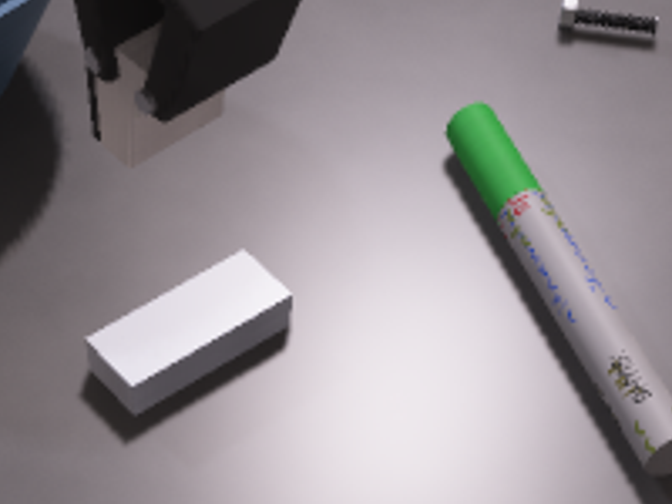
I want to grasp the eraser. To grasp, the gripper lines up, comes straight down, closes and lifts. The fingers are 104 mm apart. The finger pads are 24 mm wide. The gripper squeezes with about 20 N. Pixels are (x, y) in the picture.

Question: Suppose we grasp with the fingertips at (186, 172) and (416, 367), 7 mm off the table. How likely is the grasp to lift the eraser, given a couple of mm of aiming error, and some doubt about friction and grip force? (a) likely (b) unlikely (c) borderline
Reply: c
